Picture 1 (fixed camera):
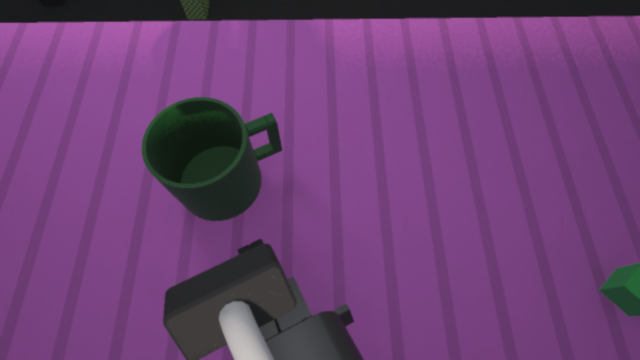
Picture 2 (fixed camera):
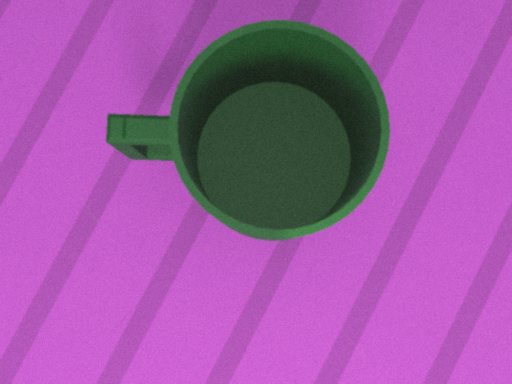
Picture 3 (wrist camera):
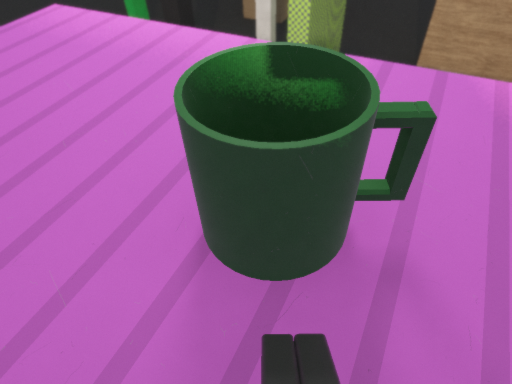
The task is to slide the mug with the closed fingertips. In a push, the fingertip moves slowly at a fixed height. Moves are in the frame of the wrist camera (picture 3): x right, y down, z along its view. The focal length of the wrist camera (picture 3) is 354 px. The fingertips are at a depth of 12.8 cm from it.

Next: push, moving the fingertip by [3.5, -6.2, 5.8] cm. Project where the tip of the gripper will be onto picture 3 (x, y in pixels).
[348, 187]

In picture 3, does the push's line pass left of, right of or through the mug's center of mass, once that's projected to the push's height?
Right of it

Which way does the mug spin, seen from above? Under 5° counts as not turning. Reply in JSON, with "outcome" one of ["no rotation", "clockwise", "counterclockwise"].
{"outcome": "counterclockwise"}

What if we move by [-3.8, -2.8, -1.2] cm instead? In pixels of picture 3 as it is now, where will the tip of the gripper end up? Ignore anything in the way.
[179, 288]

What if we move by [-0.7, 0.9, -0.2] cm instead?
[275, 383]
